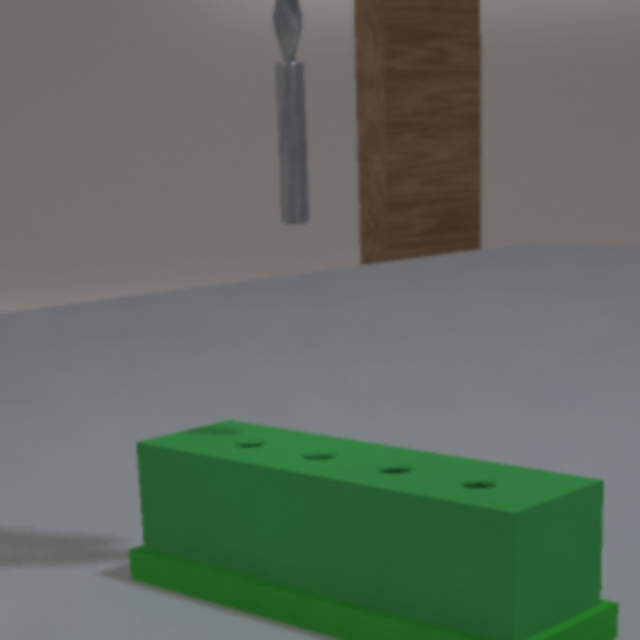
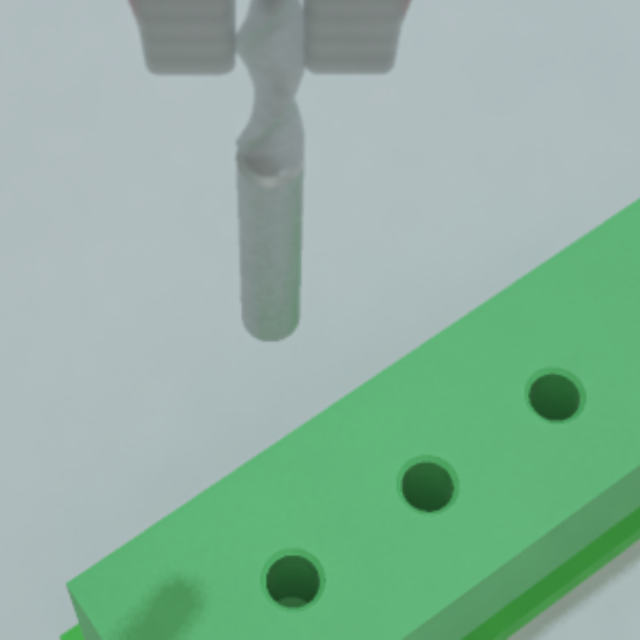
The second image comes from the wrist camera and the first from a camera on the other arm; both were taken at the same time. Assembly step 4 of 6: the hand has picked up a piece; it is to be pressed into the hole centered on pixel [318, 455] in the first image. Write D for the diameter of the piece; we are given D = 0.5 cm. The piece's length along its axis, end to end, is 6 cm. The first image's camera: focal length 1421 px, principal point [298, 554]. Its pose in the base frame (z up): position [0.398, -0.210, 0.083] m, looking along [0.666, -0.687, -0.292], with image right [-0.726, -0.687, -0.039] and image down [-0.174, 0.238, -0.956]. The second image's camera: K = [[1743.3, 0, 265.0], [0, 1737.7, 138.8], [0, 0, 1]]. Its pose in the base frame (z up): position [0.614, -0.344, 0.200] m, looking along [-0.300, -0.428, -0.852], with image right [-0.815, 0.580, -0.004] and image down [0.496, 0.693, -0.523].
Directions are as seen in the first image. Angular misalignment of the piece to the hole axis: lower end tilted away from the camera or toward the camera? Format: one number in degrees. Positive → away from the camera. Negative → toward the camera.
0

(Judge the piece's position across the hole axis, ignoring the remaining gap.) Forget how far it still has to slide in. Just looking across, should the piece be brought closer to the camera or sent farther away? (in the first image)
closer

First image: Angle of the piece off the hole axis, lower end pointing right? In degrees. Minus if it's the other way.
0
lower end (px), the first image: [295, 223]
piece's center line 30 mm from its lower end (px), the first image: [288, 44]
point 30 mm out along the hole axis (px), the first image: [312, 282]
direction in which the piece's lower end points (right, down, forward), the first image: [0.04, 0.96, 0.29]
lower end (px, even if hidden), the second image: [270, 318]
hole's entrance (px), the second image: [427, 484]
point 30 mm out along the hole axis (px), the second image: [453, 366]
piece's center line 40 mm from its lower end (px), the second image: [269, 52]
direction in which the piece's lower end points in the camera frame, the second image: [0.00, 0.52, 0.85]
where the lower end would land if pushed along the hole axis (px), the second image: [271, 479]
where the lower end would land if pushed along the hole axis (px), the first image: [303, 436]
